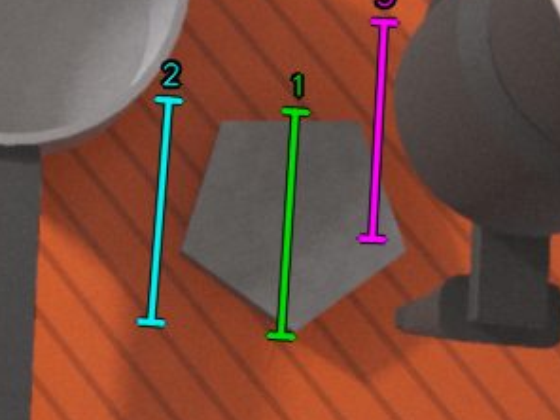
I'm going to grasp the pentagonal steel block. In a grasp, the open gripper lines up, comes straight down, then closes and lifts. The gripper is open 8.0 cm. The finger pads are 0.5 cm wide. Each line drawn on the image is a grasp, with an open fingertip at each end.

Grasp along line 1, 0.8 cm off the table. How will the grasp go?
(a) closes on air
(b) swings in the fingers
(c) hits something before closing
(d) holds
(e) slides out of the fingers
d
